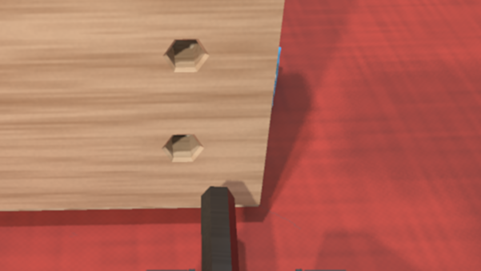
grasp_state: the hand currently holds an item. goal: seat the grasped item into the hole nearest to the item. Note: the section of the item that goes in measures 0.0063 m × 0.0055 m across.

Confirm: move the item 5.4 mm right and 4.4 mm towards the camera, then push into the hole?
Not yet. That move goes the wrong way. Swing the item's back end 5 degrees right, pivoting on its leading end. Move the item 5.4 mm left and 4.4 mm towards the camera. Then guide it straight in.
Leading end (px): [217, 195]
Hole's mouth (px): [182, 148]
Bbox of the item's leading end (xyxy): [201, 184, 233, 206]
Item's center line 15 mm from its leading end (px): [220, 260]
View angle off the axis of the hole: 43 degrees
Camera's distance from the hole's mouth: 14.1 cm
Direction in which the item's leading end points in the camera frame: [0.08, -0.55, 0.83]

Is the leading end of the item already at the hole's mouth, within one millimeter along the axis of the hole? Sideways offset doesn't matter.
No
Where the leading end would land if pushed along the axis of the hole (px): [212, 161]
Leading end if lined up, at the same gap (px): [186, 182]
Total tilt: 5 degrees
